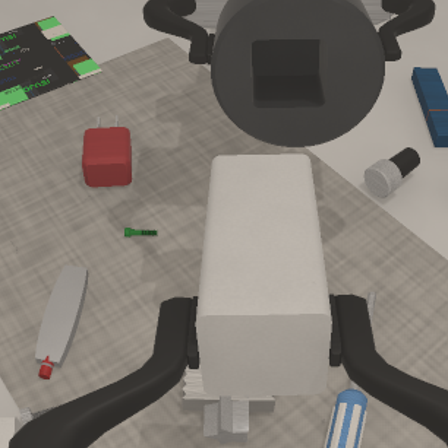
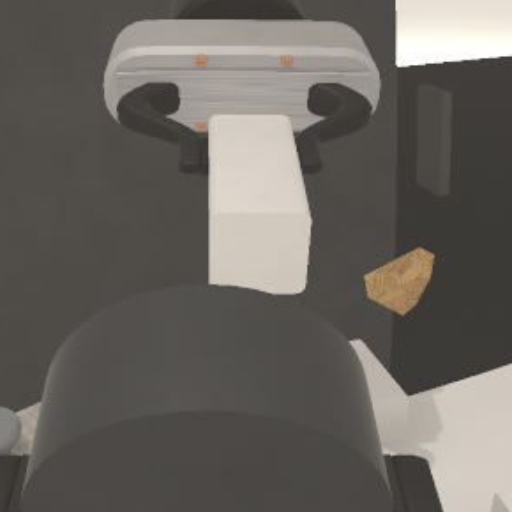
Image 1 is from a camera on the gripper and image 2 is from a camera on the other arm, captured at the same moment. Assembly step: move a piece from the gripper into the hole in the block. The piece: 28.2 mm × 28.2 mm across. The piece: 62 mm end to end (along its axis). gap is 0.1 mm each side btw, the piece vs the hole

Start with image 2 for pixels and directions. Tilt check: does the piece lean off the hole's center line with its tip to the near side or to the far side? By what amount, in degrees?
0.0 degrees

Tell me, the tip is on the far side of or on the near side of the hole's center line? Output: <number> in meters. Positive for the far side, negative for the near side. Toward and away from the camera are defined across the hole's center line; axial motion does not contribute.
+0.0094

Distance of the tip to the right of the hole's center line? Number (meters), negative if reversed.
+0.0104

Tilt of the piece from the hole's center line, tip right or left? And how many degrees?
0.0 degrees

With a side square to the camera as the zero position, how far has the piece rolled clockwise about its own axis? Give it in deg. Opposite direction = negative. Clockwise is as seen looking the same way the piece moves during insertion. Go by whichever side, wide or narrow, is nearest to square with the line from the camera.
-6.6
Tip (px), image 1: (261, 195)
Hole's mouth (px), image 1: (289, 74)
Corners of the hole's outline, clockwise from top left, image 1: (250, 40), (327, 38), (325, 107), (252, 108)
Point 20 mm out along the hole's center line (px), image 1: (291, 98)
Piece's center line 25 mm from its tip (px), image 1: (262, 250)
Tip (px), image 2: (259, 254)
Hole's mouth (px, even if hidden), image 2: (224, 404)
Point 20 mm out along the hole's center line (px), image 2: (222, 340)
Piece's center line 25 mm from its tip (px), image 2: (254, 207)
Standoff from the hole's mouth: 0.0657 m
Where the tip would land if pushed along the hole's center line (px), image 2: (275, 430)
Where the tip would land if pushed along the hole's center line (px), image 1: (260, 95)
